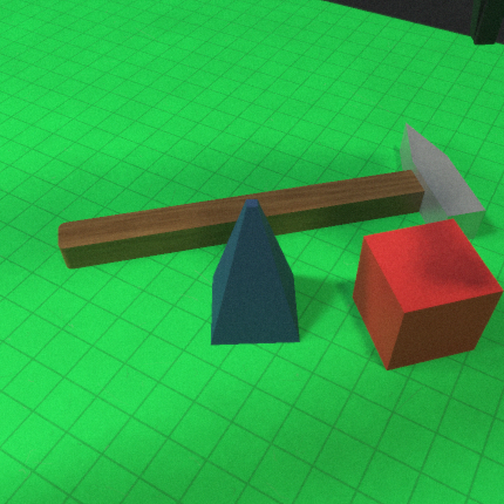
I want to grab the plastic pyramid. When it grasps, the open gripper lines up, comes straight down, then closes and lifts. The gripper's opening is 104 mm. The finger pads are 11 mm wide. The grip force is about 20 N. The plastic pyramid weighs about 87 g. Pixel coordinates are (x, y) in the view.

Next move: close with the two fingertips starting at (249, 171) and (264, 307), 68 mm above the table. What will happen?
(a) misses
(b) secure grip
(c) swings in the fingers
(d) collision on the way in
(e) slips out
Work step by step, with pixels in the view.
Way in: clear.
The fingers overlap it by 22 mm from their tips.
Width at the pads: 17 mm
Once gripped, the pads press on it about 15° from head-on.
Weight: about 87 g
Center of mass: (253, 282), 2 mm horizontally from the middle of where it's gripped
The pads can hold that.
Answer: b
